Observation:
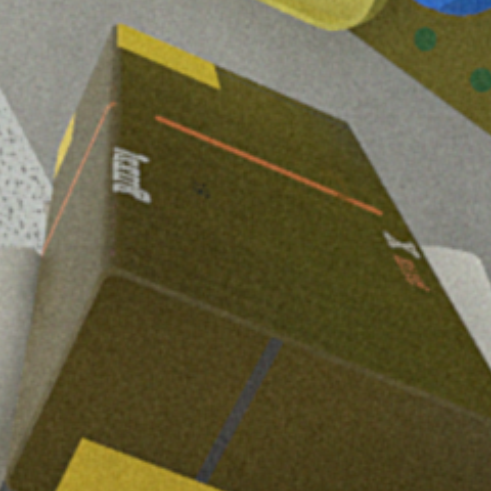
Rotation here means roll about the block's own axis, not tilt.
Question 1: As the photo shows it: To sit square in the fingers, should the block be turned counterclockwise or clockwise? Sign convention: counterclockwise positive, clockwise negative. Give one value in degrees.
24
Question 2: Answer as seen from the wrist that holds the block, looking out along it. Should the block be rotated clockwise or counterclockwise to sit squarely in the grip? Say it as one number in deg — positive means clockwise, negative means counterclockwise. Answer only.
-24
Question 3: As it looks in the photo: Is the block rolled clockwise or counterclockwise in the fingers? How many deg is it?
clockwise, 24°
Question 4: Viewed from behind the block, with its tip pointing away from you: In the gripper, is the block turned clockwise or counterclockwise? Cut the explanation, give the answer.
clockwise
